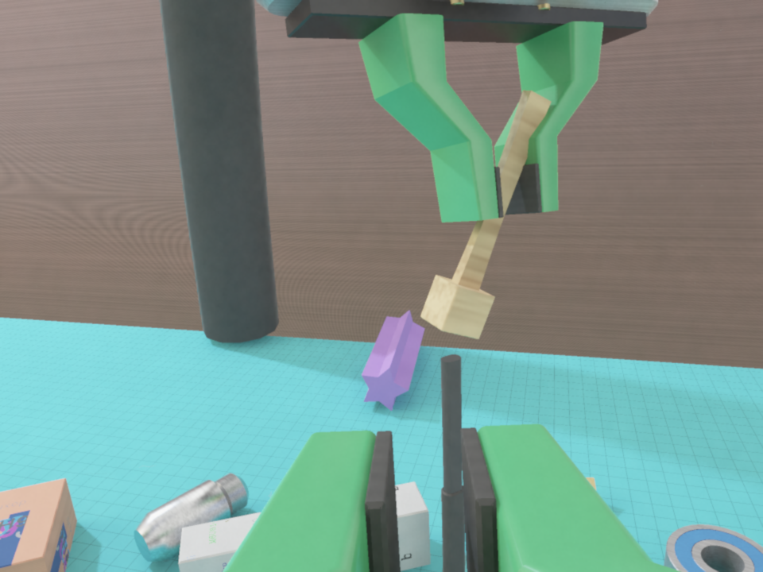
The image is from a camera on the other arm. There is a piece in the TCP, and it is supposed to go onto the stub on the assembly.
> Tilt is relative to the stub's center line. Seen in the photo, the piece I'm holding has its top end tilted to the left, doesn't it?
No
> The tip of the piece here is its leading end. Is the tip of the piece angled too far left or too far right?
Too far left
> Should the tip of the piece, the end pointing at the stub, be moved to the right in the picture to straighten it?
Yes
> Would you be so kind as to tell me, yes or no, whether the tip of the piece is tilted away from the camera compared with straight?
No
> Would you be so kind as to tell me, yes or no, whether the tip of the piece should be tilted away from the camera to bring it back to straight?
Yes
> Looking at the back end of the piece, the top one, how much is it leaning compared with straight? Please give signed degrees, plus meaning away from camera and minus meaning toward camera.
+13°
